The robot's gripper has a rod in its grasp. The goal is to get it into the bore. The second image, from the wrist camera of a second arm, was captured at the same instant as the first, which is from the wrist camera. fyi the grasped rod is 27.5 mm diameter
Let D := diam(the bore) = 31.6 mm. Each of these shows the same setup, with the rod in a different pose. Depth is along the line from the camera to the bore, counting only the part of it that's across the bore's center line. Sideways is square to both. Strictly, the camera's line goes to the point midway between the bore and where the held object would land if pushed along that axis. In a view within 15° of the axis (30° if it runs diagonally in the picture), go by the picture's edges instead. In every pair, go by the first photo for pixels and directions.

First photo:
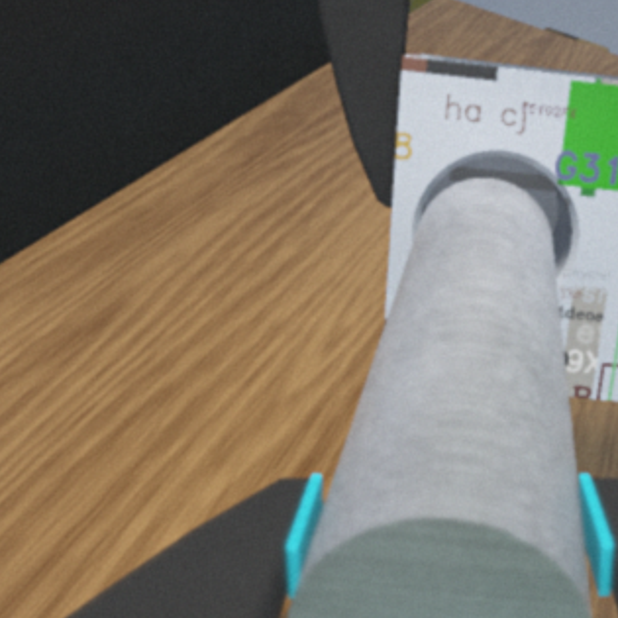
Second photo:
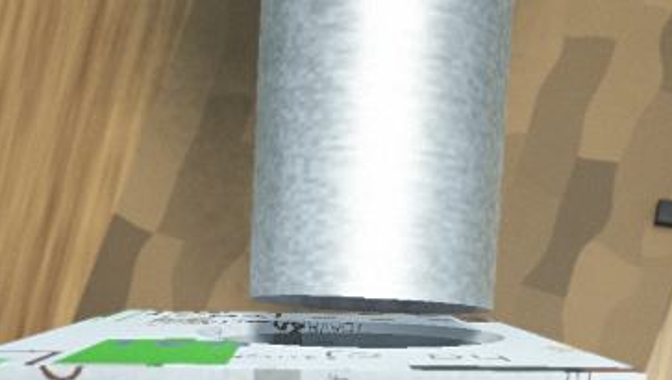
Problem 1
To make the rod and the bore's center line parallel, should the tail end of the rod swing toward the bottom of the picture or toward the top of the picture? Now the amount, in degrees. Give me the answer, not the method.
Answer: 6° up

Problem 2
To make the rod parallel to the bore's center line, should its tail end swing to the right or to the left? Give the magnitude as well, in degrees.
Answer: 3° right

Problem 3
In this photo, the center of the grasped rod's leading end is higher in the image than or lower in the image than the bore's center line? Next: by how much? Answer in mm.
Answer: 1 mm lower

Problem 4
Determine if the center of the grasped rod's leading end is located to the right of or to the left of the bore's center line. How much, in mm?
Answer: 2 mm left
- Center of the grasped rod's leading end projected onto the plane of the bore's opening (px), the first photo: [484, 243]
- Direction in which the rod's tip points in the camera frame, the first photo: [0.01, -0.45, 0.90]
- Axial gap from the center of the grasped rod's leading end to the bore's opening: 3 mm

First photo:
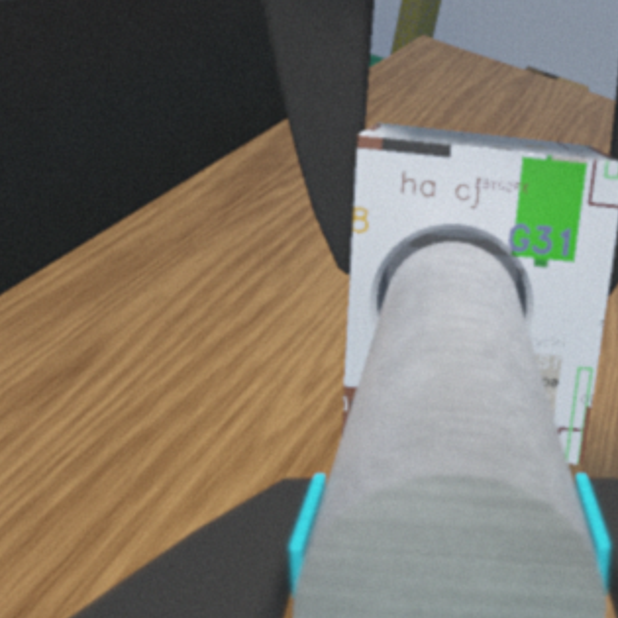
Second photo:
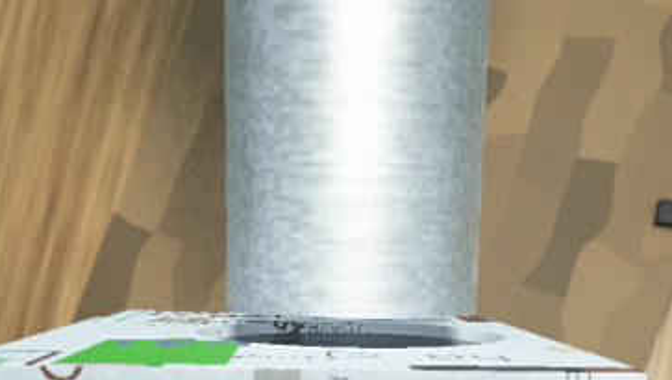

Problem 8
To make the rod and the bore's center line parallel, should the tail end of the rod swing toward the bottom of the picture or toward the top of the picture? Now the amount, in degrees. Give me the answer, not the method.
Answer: 0°

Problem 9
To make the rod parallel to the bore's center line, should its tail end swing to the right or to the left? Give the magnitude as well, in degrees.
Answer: 0°

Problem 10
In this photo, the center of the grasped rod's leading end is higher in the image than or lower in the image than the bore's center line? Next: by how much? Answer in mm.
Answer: 0 mm

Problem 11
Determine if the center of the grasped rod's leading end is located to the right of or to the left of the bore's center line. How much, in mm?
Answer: 0 mm
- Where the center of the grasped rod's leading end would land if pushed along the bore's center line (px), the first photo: [452, 305]
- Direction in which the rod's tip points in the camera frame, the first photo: [-0.05, -0.32, 0.95]
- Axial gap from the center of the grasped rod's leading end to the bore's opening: 3 mm

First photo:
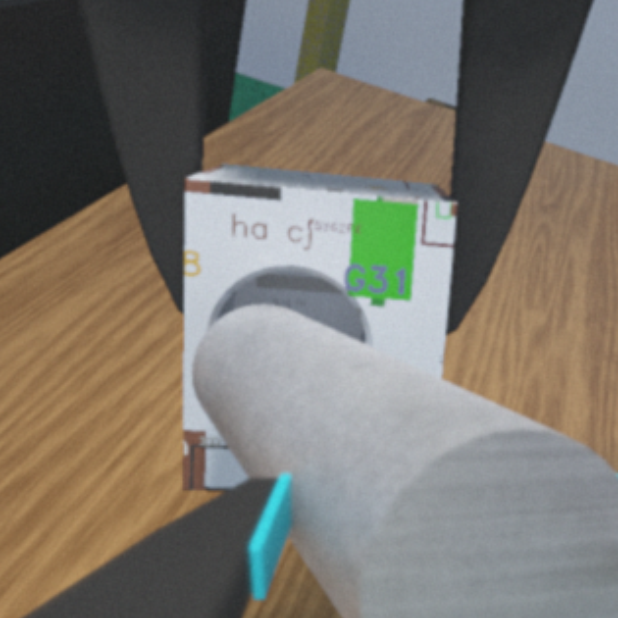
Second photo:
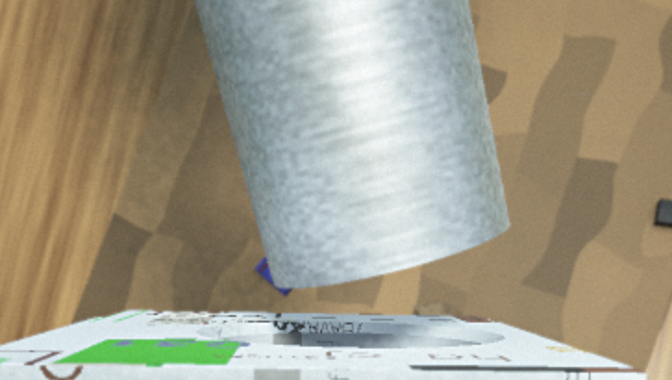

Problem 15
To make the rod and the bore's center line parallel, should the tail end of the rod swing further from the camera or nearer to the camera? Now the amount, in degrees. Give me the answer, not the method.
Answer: 11° further

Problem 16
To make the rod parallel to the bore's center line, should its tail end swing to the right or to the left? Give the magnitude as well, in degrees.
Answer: 13° left

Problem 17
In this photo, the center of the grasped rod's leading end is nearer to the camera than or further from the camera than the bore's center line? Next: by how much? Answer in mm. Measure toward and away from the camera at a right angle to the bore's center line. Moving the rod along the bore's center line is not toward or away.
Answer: 5 mm further

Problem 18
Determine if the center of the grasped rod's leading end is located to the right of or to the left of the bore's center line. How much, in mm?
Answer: 3 mm left
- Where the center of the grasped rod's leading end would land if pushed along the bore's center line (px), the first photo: [267, 361]
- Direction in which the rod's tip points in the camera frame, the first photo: [-0.42, -0.18, 0.89]
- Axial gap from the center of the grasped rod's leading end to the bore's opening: 9 mm
